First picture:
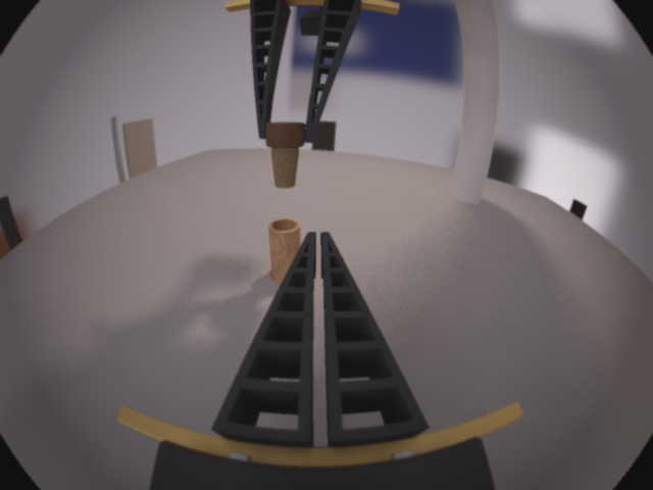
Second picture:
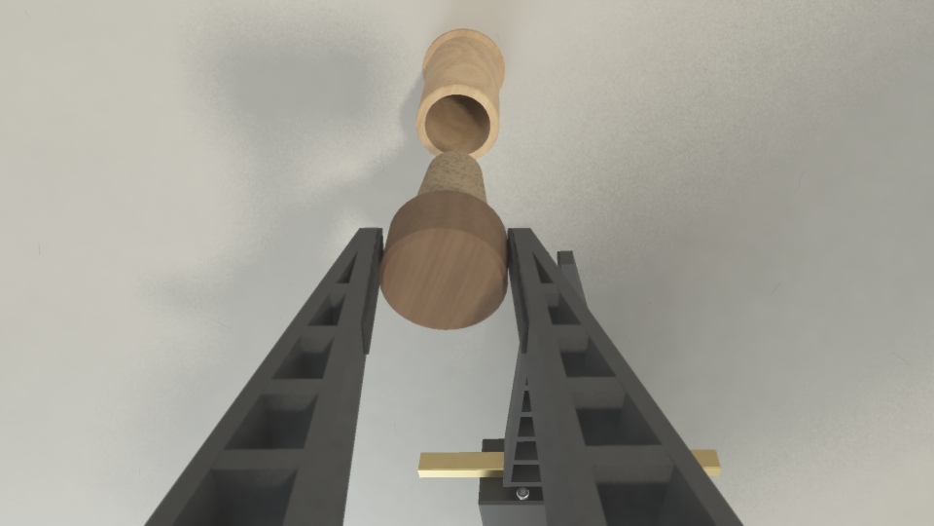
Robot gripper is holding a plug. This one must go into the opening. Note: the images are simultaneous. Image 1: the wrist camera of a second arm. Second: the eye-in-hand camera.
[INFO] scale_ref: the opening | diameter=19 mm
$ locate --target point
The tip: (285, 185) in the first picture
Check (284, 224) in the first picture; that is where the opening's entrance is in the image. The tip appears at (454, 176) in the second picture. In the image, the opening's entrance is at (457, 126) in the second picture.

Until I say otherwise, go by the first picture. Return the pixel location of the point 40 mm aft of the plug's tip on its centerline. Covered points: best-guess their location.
(285, 127)

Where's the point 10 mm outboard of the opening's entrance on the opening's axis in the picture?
(284, 212)

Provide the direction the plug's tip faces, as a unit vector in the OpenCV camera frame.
[-0.06, 0.86, 0.51]

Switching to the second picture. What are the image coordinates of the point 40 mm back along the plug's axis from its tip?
(444, 274)

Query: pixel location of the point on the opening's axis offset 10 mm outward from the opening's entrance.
(455, 141)

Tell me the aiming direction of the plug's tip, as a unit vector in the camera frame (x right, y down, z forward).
[0.04, -0.60, 0.80]

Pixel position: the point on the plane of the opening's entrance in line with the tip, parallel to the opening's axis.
(460, 125)

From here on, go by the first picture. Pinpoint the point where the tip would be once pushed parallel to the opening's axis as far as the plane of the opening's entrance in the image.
(285, 224)

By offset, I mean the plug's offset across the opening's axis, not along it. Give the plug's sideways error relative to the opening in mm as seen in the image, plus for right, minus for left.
+0.8 mm
